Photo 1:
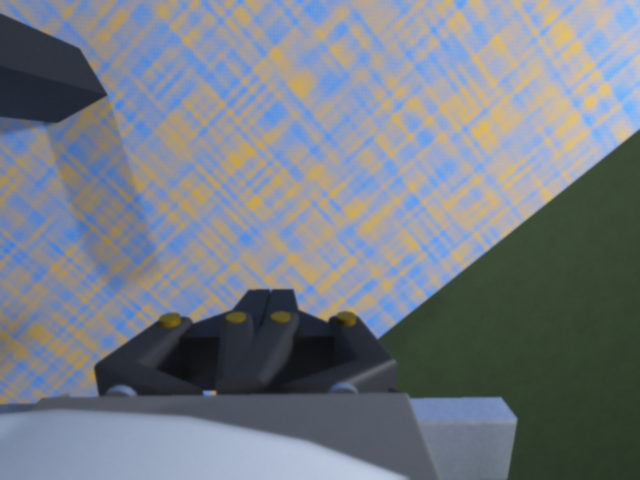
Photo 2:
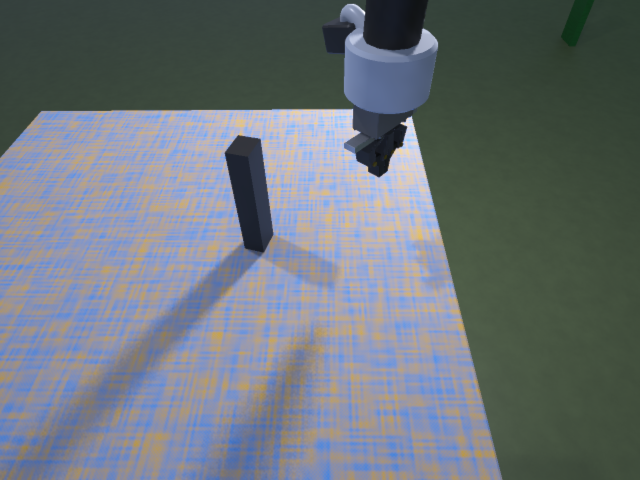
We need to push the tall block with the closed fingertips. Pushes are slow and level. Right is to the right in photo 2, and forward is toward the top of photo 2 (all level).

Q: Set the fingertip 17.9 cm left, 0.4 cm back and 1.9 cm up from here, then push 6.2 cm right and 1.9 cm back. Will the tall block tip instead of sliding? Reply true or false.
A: true
